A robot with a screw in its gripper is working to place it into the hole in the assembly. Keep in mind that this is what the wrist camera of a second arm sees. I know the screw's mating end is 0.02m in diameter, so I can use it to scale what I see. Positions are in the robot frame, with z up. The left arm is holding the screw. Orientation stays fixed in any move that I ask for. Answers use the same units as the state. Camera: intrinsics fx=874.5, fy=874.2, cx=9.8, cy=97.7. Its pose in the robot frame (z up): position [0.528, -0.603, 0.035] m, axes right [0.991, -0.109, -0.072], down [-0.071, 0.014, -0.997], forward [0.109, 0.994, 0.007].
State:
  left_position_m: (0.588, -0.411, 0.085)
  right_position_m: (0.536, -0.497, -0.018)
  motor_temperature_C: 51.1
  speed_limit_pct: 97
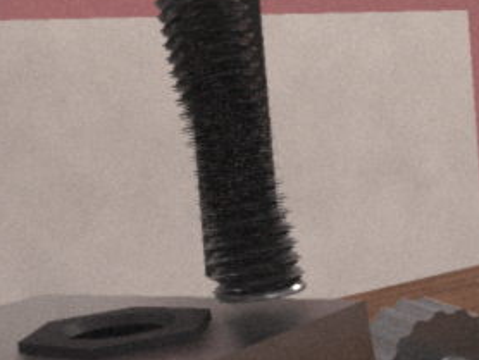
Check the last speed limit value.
97%

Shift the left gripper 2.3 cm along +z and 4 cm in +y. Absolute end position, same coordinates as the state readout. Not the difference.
(0.588, -0.371, 0.108)
